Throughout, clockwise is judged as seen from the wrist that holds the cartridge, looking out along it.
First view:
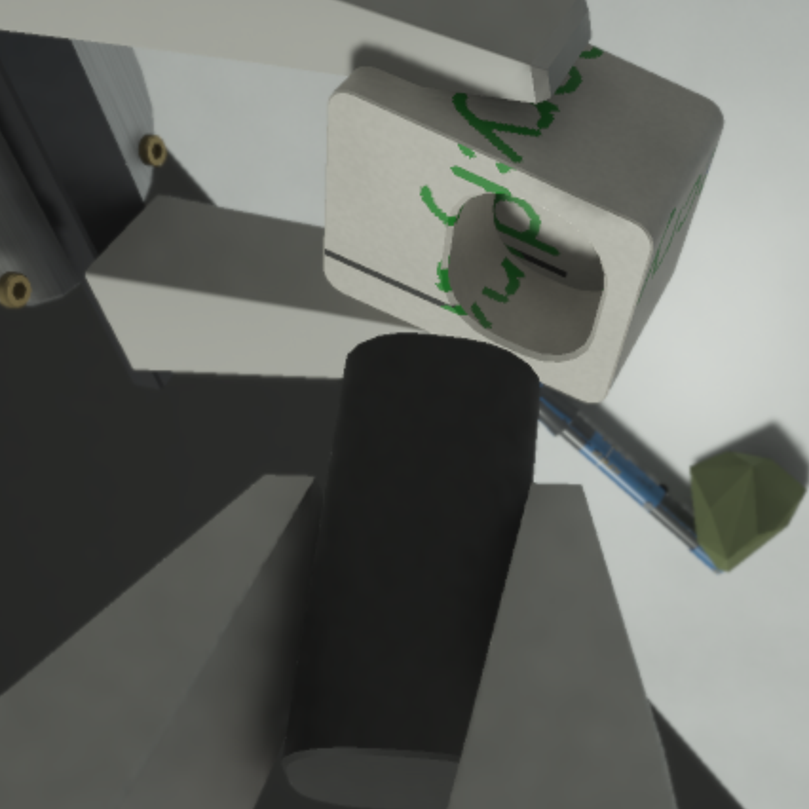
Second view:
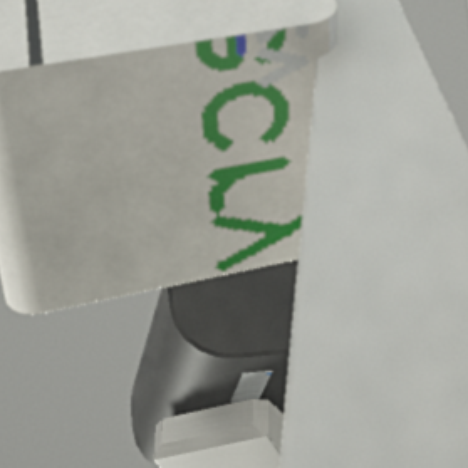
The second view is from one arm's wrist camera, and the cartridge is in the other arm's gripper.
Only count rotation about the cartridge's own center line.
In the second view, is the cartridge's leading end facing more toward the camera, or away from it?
Toward
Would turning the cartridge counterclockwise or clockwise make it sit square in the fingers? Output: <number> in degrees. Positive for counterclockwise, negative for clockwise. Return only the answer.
+9.8
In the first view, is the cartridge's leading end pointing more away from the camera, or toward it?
Away
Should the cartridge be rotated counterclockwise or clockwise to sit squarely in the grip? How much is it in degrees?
Counterclockwise, 9.8 deg
